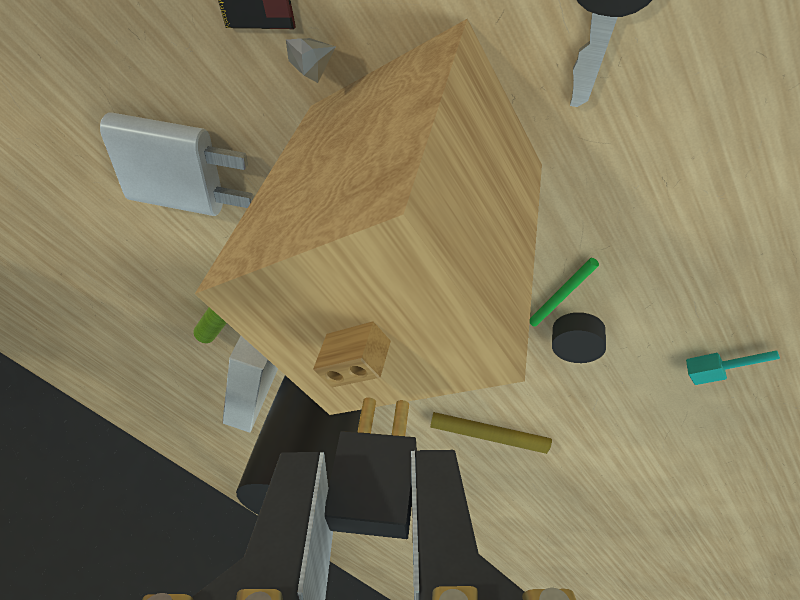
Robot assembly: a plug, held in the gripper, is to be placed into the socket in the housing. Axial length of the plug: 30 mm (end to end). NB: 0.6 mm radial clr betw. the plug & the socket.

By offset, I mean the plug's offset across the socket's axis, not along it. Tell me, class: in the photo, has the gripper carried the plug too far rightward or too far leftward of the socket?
It has carried it too far rightward.
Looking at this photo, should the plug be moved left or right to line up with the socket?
It should be moved left.
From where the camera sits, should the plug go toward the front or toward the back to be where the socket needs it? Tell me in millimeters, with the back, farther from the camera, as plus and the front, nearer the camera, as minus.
+11 mm
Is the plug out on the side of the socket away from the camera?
No
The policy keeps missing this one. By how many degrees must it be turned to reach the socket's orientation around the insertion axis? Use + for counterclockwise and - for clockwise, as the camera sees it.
30°
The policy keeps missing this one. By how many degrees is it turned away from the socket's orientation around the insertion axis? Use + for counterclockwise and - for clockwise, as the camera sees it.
-30°
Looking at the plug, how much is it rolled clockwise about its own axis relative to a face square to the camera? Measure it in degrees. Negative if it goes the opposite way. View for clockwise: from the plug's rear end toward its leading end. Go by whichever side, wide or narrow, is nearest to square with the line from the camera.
-9
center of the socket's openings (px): (345, 374)
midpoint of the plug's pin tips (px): (386, 402)
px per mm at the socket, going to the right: 3.8
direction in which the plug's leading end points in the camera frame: [0.12, -0.76, 0.64]
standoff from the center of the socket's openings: 0.011 m
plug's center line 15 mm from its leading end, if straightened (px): (371, 459)
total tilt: 5°
